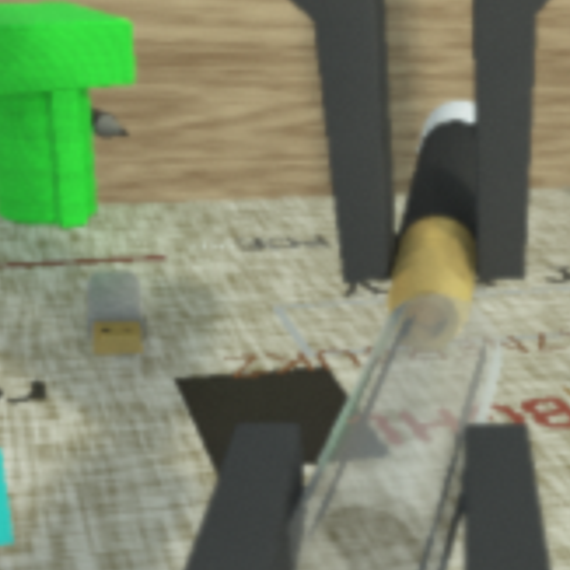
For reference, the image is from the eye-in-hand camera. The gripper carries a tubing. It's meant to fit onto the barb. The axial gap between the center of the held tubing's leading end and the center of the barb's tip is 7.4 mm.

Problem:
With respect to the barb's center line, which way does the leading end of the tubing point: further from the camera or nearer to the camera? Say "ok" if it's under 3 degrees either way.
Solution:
ok

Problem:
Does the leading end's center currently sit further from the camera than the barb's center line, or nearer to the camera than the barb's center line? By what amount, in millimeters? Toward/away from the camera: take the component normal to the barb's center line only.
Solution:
0.6 mm further

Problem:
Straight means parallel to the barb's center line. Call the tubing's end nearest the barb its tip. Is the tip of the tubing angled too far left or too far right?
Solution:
Too far right
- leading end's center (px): (440, 351)
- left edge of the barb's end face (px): (392, 315)
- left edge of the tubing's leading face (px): (379, 338)
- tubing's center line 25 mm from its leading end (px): (408, 438)
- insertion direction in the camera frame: [0.08, -0.55, 0.83]
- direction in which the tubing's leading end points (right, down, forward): [0.16, -0.51, 0.84]
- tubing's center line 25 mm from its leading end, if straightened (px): (424, 446)
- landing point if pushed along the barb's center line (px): (443, 327)
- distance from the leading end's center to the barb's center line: 2.9 mm
